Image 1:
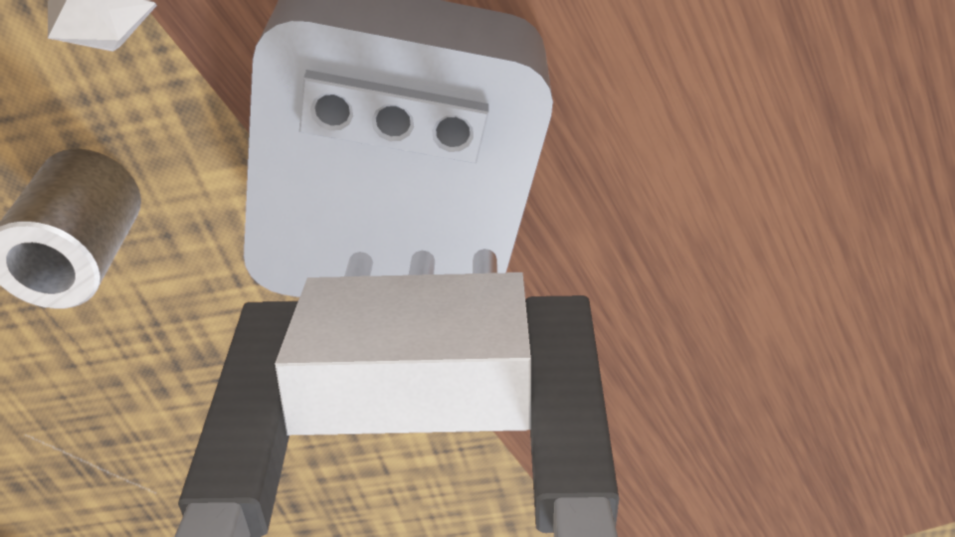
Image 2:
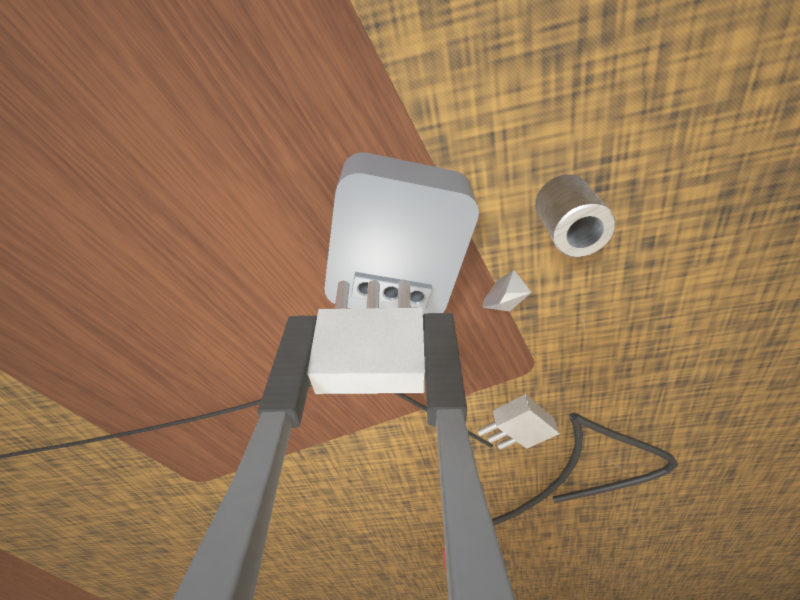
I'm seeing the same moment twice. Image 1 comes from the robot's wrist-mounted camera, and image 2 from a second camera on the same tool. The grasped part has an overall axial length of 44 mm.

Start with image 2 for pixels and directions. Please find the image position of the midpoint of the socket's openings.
(391, 293)
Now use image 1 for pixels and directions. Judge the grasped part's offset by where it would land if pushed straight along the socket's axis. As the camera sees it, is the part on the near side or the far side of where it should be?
the far side
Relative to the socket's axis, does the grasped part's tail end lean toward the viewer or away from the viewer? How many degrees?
Toward, 11 degrees
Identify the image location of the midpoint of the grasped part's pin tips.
(422, 261)
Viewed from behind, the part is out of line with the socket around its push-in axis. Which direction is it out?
Counterclockwise
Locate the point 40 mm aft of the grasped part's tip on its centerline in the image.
(407, 381)
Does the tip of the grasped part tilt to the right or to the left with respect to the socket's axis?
Right
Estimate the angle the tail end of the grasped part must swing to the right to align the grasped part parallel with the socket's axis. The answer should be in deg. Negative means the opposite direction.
2
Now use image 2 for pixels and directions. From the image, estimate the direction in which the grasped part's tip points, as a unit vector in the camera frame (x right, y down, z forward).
[0.01, -0.76, 0.65]
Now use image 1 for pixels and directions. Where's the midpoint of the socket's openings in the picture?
(392, 123)
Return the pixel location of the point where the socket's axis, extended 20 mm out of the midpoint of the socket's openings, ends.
(383, 177)
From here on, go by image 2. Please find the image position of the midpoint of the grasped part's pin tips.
(374, 284)
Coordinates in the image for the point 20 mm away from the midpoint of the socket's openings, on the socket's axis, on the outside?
(390, 322)
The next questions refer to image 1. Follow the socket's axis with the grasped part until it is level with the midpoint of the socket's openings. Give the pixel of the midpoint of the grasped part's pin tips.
(427, 205)
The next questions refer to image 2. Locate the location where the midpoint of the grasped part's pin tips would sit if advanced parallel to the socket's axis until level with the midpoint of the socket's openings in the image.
(376, 257)
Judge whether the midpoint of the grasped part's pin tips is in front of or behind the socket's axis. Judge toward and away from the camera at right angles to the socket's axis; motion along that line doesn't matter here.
In front
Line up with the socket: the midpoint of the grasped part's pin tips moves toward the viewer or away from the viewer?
Away
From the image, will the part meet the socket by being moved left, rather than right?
No
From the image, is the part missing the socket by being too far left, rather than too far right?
Yes
